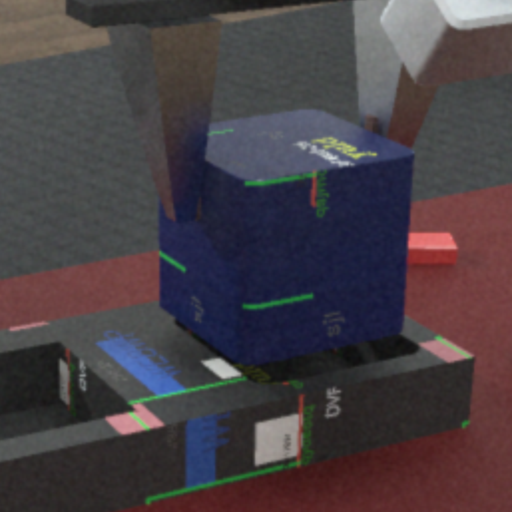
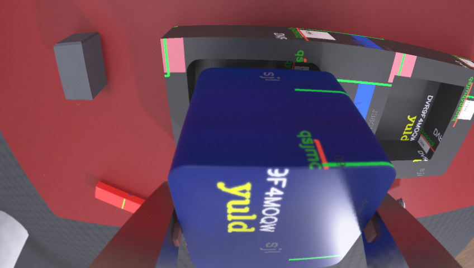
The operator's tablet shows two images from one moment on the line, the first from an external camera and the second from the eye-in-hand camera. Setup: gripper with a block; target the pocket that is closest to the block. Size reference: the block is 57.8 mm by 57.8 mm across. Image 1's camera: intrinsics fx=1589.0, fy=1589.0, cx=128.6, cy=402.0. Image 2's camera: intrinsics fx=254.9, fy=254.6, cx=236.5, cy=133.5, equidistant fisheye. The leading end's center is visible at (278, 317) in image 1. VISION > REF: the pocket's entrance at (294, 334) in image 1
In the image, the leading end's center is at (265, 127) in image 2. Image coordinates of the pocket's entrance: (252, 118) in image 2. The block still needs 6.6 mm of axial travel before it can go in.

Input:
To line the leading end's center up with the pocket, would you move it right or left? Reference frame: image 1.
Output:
right
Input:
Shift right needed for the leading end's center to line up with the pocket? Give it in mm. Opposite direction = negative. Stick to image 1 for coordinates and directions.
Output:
5.0
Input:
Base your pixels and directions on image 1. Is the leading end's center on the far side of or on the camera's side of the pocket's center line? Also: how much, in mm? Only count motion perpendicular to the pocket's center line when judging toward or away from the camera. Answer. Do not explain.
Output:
2.7 mm to the camera's side
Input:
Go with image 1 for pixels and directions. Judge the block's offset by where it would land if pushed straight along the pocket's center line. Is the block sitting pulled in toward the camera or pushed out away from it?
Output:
Pulled in toward the camera, 2.7 mm.
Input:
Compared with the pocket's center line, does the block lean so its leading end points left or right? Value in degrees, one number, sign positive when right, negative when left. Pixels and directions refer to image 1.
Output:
1
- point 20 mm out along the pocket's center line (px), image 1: (296, 273)
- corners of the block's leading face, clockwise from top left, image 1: (152, 302), (309, 272), (411, 332), (243, 368)
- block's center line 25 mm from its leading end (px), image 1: (280, 240)
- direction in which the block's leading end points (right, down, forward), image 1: [0.02, 0.90, 0.43]
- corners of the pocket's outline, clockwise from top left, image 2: (185, 59), (323, 63), (302, 164), (196, 162)
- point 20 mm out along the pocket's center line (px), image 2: (254, 145)
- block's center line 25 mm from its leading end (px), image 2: (270, 165)
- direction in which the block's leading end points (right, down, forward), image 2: [0.01, -0.60, 0.80]
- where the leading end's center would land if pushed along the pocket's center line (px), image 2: (264, 119)
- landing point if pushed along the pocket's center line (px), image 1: (277, 337)
